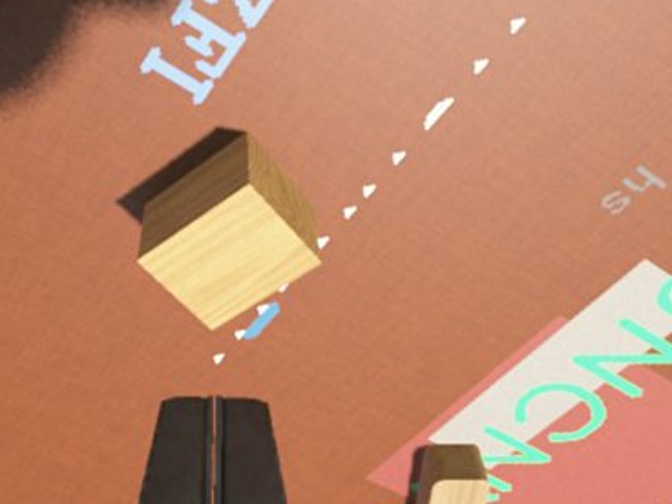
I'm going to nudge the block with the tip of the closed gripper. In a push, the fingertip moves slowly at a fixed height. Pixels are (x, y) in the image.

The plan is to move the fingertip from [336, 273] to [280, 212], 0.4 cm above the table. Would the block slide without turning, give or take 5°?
No.
